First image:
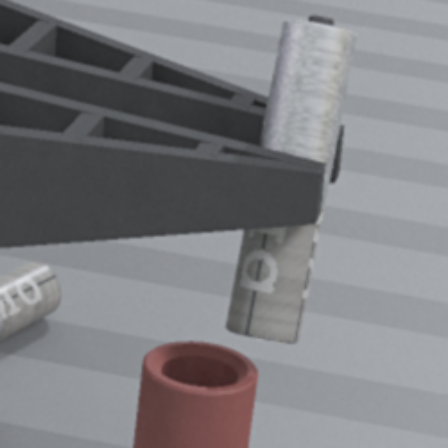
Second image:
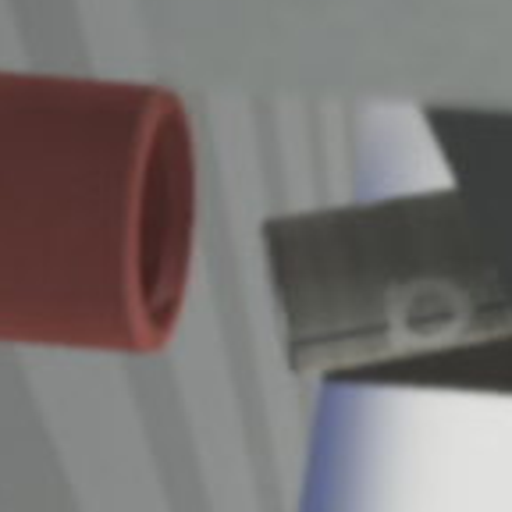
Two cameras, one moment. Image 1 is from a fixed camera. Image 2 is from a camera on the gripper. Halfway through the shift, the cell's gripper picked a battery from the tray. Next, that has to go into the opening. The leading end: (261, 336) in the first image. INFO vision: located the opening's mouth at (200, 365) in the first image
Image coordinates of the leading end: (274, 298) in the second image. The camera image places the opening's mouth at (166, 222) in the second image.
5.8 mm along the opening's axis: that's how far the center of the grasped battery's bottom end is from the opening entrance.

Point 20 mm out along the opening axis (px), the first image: (217, 234)
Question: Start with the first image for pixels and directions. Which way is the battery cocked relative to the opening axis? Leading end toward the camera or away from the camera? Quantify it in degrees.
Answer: 20° toward
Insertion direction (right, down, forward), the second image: [-1.00, -0.09, -0.02]
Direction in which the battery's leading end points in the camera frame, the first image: [-0.19, 0.98, 0.01]
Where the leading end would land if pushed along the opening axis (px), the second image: (186, 290)
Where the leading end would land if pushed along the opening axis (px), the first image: (256, 374)
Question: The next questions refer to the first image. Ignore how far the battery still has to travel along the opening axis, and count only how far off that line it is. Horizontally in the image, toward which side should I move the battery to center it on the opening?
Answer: The left.
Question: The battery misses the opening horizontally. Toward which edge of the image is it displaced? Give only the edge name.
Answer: right
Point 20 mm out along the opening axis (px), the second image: (490, 250)
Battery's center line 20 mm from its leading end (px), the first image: (288, 195)
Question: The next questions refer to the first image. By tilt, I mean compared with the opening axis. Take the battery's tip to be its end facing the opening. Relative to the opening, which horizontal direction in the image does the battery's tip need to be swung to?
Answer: Right
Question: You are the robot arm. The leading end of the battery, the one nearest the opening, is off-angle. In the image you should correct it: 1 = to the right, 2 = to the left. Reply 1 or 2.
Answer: 1
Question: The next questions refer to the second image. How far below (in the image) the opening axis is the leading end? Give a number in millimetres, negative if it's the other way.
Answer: 4.2
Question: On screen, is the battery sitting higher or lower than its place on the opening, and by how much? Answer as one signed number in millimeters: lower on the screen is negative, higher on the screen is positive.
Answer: -4.2 mm
